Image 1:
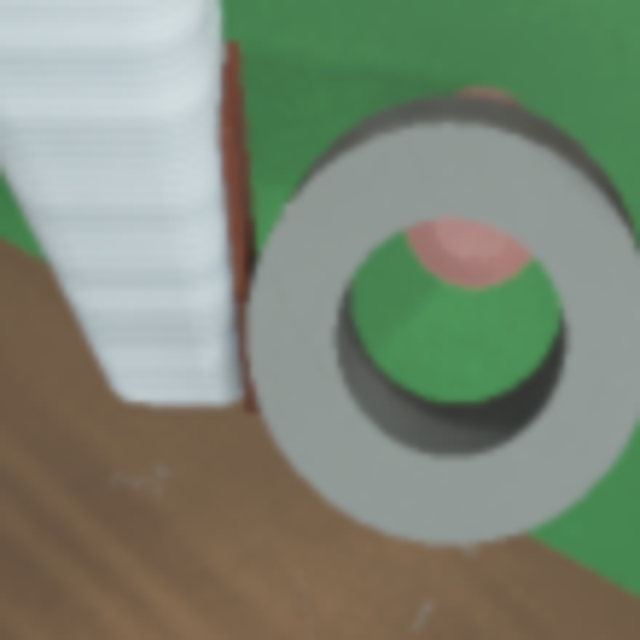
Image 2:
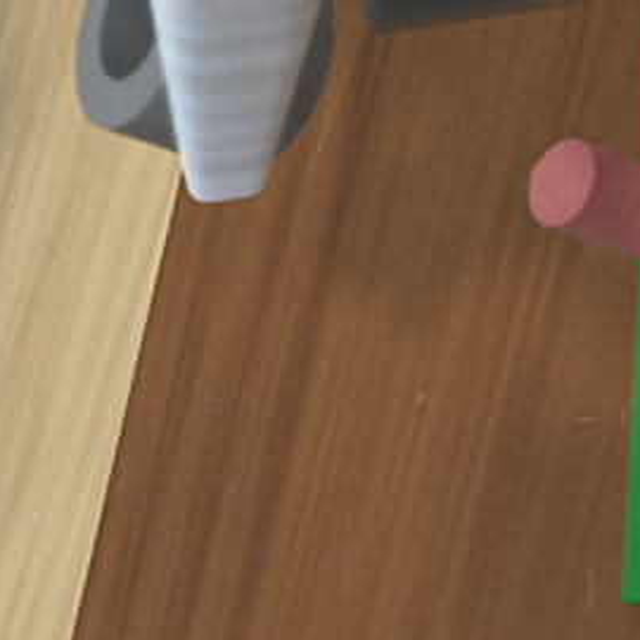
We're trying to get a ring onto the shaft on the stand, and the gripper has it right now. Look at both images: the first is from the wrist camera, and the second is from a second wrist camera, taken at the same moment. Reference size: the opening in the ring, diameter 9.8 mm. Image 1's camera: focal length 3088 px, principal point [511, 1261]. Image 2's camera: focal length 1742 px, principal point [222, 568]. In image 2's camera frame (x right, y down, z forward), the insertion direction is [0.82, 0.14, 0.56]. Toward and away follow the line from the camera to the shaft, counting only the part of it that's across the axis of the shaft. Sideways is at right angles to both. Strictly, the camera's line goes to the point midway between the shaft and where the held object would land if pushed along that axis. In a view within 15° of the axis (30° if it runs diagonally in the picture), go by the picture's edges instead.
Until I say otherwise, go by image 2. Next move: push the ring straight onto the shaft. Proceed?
Yes. It's lined up and straight, so guide it straight on.
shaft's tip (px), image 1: [474, 217]
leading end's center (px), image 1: [457, 293]
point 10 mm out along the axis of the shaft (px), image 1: [471, 241]
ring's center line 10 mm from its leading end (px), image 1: [452, 328]
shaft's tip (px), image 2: [547, 177]
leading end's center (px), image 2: [269, 67]
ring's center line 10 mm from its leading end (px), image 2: [165, 28]
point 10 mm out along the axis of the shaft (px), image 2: [465, 147]
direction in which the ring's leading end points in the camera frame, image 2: [0.82, 0.14, 0.56]
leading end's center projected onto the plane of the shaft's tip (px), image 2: [550, 171]
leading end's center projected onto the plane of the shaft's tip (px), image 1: [466, 207]
